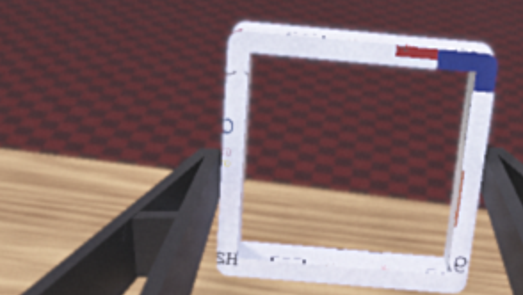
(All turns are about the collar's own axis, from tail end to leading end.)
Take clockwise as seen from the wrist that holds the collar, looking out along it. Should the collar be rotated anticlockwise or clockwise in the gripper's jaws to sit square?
Anticlockwise

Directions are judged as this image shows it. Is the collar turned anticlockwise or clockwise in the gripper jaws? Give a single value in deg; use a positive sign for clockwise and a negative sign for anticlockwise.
5
